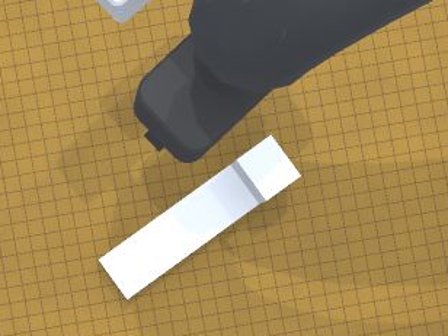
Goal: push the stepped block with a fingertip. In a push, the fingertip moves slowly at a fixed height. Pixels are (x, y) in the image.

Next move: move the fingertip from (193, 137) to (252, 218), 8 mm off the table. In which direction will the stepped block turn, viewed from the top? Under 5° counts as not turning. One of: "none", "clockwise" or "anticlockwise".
clockwise
